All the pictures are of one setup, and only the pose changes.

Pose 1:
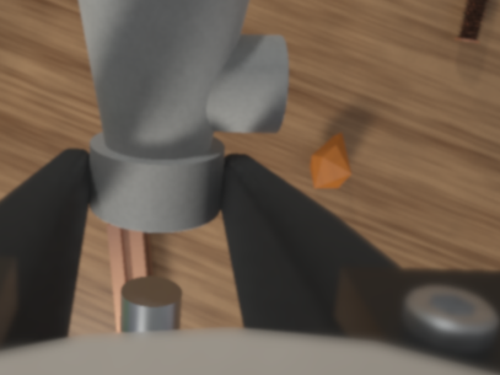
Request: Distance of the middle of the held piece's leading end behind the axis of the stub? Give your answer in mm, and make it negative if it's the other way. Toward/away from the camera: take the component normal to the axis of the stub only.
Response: 0.0
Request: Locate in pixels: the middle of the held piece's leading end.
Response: (154,205)
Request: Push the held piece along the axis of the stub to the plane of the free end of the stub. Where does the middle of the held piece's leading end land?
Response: (151,291)

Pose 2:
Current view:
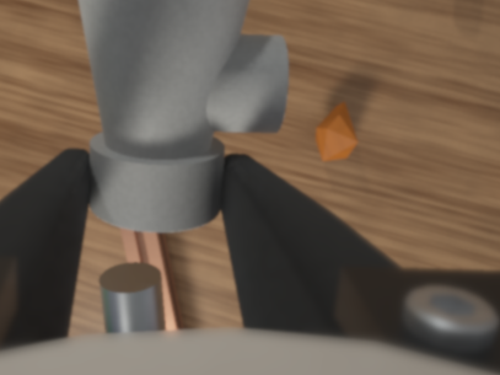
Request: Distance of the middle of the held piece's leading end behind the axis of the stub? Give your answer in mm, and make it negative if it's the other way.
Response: 1.2
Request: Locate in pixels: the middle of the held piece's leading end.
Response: (154,205)
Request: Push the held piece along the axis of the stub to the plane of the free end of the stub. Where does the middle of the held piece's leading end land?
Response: (160,270)

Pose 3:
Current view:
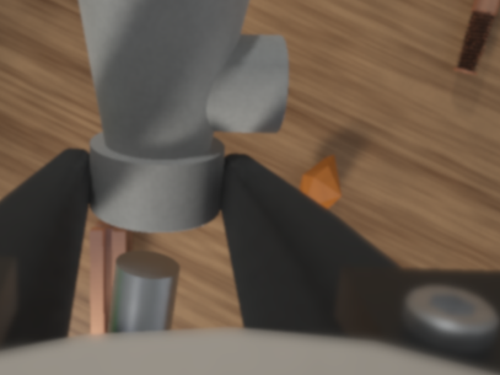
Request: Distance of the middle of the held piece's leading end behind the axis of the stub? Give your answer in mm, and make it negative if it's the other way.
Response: 3.9
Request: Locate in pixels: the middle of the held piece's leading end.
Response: (154,205)
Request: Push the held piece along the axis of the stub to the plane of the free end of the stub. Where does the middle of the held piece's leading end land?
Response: (148,255)

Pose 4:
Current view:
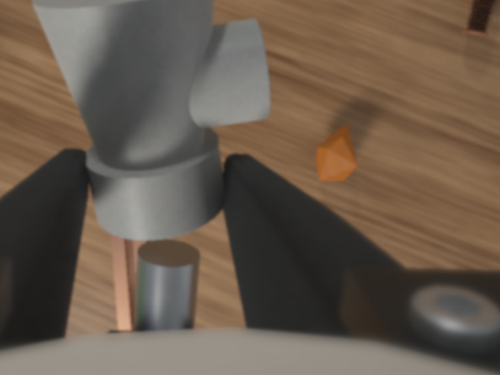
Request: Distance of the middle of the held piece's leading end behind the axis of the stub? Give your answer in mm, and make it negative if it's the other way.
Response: 1.1
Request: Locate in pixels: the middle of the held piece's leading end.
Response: (160,205)
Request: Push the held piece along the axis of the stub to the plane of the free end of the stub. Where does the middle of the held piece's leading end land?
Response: (158,249)

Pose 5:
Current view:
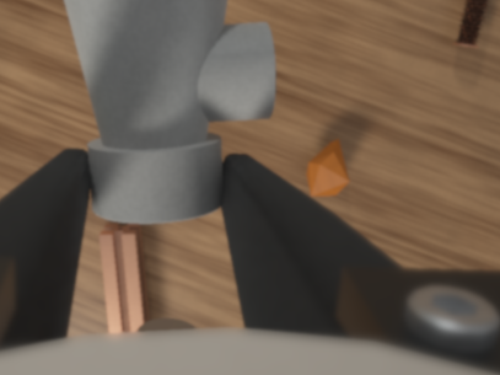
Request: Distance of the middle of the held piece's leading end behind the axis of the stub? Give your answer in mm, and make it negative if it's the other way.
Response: 9.9
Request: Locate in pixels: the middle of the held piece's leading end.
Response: (157,205)
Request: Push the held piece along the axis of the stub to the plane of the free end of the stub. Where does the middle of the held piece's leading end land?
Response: (153,305)

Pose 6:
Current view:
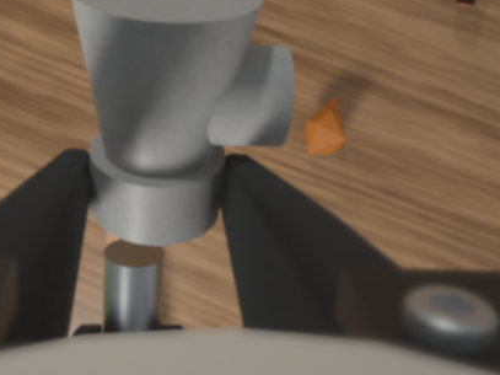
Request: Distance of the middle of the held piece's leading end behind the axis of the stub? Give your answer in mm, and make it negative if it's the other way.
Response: -1.9
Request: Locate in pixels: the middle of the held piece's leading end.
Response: (154,205)
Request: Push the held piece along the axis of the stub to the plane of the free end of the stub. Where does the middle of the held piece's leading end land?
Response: (152,257)

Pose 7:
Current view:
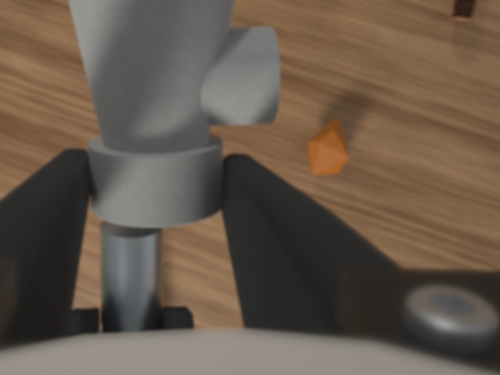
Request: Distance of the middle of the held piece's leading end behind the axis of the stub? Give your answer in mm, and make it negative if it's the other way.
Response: -0.2
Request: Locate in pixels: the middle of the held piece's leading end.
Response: (156,205)
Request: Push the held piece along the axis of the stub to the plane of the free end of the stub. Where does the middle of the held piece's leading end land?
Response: (156,225)

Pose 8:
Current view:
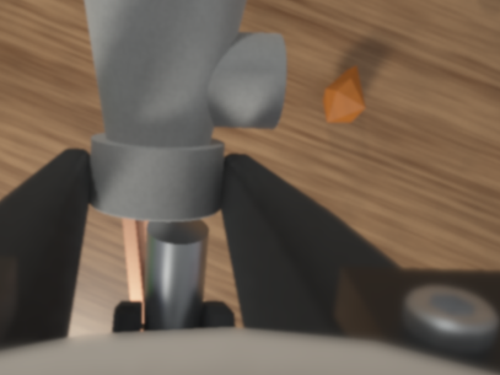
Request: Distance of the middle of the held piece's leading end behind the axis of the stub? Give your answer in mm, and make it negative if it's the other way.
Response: -1.9
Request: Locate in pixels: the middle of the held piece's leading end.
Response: (154,205)
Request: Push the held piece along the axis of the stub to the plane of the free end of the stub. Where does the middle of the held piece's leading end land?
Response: (153,232)
